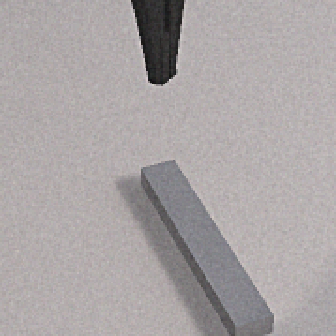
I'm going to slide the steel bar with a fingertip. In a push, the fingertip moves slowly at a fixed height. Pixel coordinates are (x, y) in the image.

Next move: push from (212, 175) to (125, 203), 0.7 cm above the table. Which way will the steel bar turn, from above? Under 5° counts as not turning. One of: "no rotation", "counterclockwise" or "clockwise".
counterclockwise
